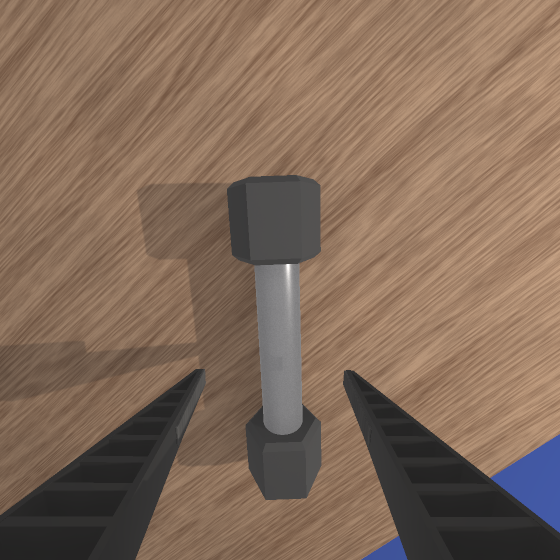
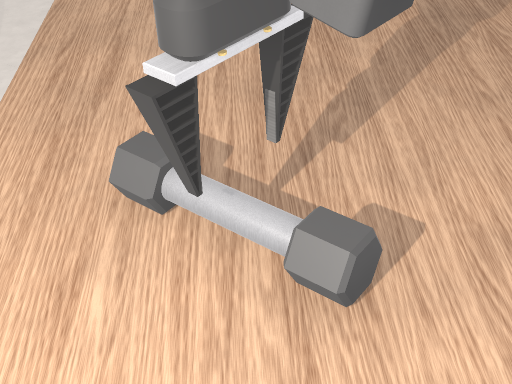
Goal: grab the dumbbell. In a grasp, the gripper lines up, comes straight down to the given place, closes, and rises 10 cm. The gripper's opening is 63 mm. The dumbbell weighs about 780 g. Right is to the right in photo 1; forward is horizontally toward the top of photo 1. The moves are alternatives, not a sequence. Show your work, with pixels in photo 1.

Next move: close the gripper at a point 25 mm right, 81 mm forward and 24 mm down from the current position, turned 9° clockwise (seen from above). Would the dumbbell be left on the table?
Open fingertips: [261, 182] and [390, 207]
Their height above the table: 29 mm
Way in: a finger hits the dumbbell at [258, 182].
Answer: Yes.

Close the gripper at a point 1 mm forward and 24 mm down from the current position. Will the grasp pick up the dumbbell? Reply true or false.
Open fingertips: [216, 349] and [332, 350]
Their height above the table: 29 mm
Way in: clear.
The fingers overlap it by 3 mm from their tips.
They meet a corner or a slope.
That's too steep for friction to hold.
Answer: false

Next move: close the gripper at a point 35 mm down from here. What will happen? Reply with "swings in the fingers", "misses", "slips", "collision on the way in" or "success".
Open fingertips: [221, 341] and [329, 342]
Their height above the table: 18 mm
Way in: clear.
The fingers overlap it by 15 mm from their tips.
Width at the pads: 23 mm
Once gripped, the pads press on it head-on.
Weight: about 780 g
Center of mass: [280, 345], 1 mm horizontally from the middle of where it's gripped
The pads can hold that.
Answer: success

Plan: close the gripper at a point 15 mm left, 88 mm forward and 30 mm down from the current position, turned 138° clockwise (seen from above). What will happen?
Open fingertips: [197, 225] and [292, 135]
Their height above the table: 23 mm
Way in: clear.
The fingers overlap it by 17 mm from their tips.
They meet a corner or a slope.
That's too steep for friction to hold.
Answer: It slips out as the fingers close.

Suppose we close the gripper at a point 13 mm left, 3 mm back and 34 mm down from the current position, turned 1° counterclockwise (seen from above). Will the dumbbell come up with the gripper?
Open fingertips: [197, 348] and [306, 347]
Their height above the table: 19 mm
Way in: clear.
The fingers overlap it by 14 mm from their tips.
Width at the pads: 23 mm
Once gripped, the pads press on it head-on.
Weight: about 780 g
Center of mass: [280, 345], 2 mm horizontally from the middle of where it's gripped
The pads can hold that.
Answer: Yes
